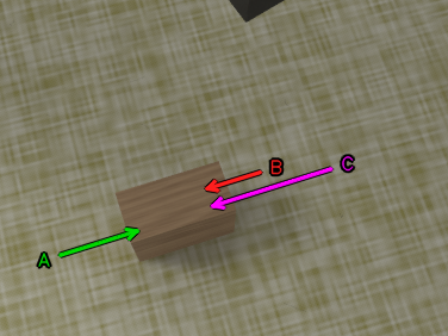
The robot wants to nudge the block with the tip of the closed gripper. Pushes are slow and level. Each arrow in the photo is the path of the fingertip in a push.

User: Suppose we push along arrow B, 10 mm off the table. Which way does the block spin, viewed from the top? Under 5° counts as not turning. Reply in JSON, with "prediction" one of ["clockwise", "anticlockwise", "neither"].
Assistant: {"prediction": "anticlockwise"}
